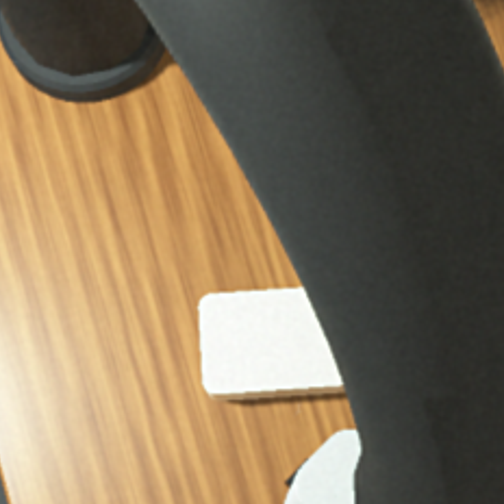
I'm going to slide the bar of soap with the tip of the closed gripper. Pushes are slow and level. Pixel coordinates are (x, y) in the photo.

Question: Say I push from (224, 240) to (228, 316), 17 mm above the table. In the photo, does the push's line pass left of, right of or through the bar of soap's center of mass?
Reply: Left of it

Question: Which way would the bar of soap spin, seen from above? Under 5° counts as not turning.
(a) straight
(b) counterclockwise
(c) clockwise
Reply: b
